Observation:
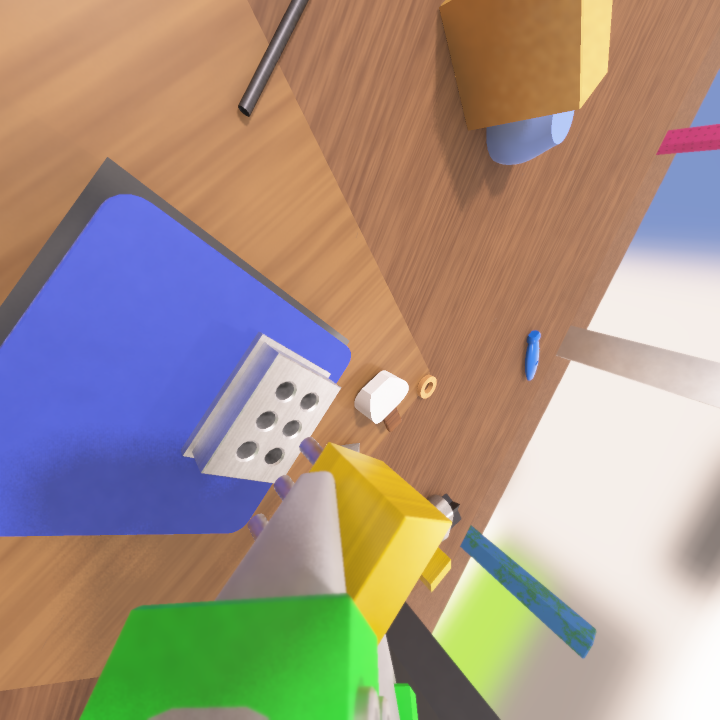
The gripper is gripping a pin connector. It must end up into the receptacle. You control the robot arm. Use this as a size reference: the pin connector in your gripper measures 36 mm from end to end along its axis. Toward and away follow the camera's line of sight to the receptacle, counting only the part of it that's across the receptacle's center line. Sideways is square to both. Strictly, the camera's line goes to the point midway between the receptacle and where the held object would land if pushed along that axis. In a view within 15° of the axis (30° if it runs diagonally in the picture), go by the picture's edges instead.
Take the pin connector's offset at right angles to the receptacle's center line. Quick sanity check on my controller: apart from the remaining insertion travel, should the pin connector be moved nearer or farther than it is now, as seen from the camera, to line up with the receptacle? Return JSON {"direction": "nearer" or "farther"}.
{"direction": "farther"}

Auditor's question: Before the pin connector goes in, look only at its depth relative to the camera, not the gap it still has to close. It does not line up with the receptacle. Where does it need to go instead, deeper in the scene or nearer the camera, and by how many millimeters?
Deeper in the scene, 2.9 mm

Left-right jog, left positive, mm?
-7.1 mm

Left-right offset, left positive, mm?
7.1 mm

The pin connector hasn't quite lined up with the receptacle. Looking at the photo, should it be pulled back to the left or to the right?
It should be pulled back to the right.

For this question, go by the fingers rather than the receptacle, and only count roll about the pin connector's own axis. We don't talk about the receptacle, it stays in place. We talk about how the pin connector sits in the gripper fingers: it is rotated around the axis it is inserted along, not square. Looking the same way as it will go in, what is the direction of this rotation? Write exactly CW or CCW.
CCW
